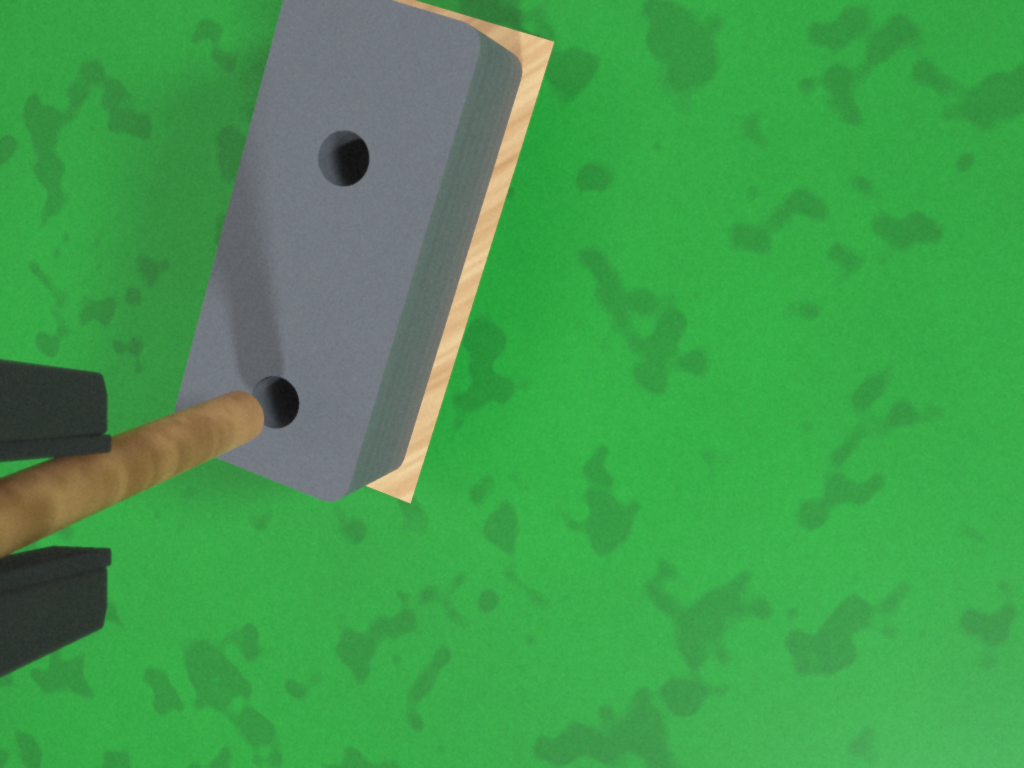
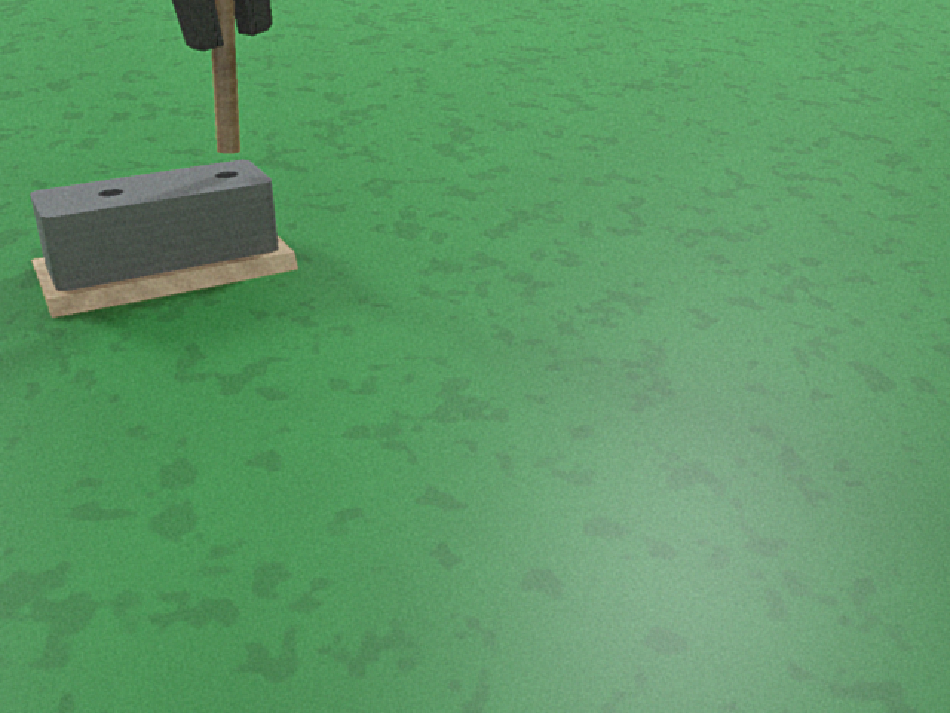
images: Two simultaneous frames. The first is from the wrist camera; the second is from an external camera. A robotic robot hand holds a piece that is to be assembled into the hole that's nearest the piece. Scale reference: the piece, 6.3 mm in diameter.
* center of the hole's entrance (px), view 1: [274, 402]
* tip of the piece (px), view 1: [240, 416]
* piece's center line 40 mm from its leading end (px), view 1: [16, 510]
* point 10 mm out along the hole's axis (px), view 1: [236, 413]
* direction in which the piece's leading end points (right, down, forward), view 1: [0.27, -0.18, 0.95]
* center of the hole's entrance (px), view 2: [226, 174]
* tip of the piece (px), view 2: [228, 150]
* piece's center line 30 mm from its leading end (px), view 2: [222, 37]
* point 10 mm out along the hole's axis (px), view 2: [222, 139]
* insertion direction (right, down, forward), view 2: [0.02, 0.90, 0.44]
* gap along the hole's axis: 6.8 mm
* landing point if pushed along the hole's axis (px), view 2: [231, 175]
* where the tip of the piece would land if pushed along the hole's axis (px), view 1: [265, 409]
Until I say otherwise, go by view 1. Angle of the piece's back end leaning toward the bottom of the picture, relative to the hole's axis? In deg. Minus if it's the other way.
4
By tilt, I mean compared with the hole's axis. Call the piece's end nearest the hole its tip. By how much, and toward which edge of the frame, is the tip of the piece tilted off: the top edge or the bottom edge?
4° toward the top edge
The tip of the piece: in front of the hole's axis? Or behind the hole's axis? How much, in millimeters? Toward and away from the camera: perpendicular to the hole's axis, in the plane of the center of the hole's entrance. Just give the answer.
behind, 1.4 mm
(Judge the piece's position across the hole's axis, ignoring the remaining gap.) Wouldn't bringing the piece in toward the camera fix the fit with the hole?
Yes
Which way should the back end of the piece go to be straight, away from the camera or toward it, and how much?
Toward the camera, 2 degrees.
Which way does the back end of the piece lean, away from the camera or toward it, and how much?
Away from the camera, 2 degrees.
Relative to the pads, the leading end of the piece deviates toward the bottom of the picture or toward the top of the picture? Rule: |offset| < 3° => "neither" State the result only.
up
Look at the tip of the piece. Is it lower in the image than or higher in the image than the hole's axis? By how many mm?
lower, 0.5 mm
